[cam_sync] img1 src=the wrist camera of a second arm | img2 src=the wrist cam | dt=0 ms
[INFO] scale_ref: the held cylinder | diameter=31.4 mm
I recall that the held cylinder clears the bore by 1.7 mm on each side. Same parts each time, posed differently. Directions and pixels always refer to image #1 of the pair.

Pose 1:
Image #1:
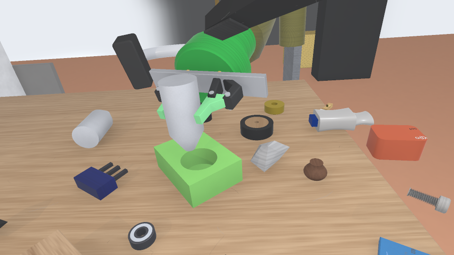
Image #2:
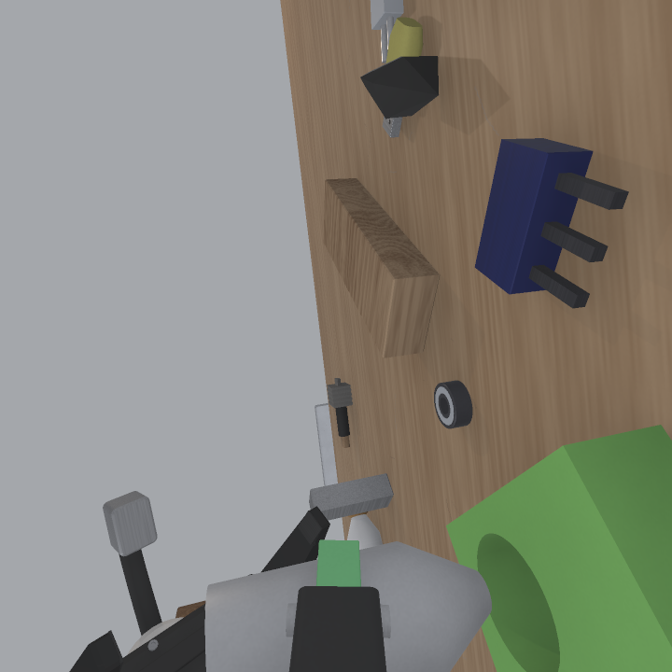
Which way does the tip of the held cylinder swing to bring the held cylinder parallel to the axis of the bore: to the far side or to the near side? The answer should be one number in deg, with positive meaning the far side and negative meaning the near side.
1
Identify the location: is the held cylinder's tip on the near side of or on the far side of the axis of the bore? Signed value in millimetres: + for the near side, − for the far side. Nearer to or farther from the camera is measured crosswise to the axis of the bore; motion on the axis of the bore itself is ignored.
-4.0
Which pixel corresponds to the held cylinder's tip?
[189, 148]
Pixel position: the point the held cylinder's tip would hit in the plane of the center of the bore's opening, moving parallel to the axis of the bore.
[191, 157]

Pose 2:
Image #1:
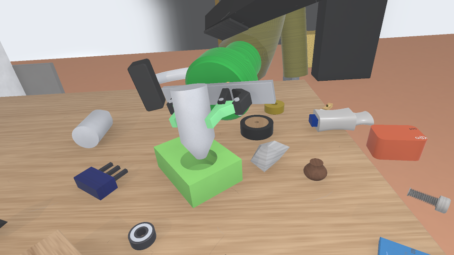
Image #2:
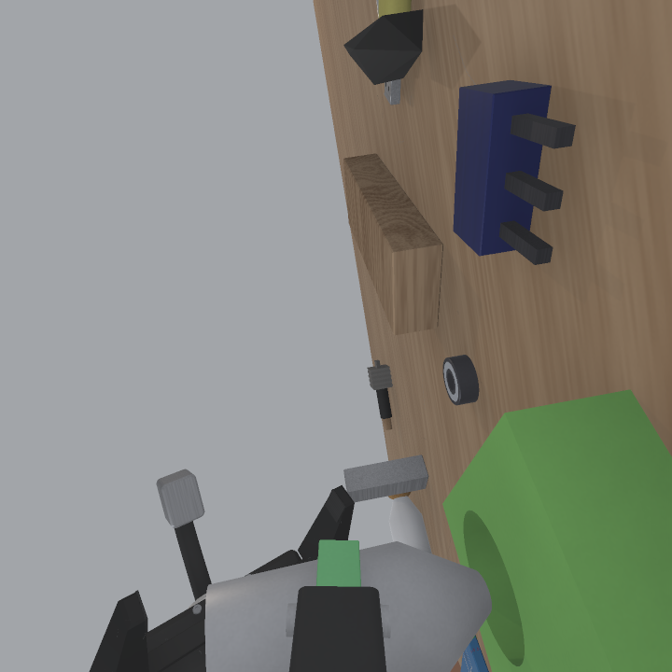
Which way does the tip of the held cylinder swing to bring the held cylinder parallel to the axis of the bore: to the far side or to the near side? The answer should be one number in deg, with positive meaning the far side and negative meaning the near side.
11
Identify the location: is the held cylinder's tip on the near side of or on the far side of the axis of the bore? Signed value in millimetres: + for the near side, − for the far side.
1.5
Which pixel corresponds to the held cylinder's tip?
[201, 156]
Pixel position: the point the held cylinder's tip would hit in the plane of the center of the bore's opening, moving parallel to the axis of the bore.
[201, 159]
